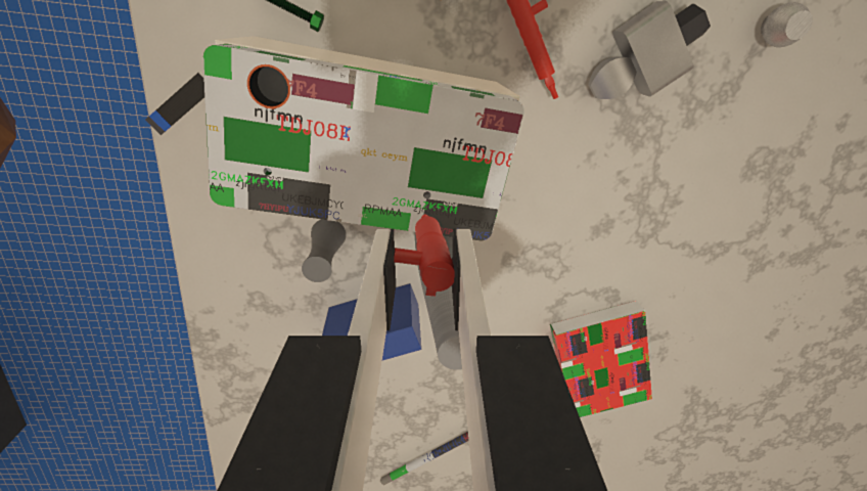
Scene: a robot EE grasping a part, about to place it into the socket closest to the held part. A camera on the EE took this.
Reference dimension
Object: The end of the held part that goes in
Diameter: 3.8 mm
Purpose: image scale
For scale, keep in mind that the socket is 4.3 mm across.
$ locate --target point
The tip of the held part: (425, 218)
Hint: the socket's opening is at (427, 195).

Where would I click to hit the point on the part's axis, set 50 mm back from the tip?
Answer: (434, 256)
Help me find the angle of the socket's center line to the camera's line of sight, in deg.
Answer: 20.6 degrees
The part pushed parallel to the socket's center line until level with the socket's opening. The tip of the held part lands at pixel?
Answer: (421, 193)
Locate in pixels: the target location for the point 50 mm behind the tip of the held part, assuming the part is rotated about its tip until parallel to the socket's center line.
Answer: (432, 271)
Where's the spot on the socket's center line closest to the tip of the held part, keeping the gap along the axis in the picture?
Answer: (431, 219)
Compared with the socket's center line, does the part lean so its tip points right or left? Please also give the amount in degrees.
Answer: left, 1.7 degrees
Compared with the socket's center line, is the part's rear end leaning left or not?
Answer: no
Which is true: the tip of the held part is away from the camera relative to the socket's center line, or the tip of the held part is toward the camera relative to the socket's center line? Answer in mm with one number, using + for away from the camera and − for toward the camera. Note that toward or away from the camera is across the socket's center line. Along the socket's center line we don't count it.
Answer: -1.3
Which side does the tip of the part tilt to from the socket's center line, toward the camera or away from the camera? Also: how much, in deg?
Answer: away, 7.0 degrees
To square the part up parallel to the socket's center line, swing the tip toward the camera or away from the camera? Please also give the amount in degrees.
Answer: toward, 7.0 degrees
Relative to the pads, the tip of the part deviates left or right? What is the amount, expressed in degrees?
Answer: left, 4.5 degrees
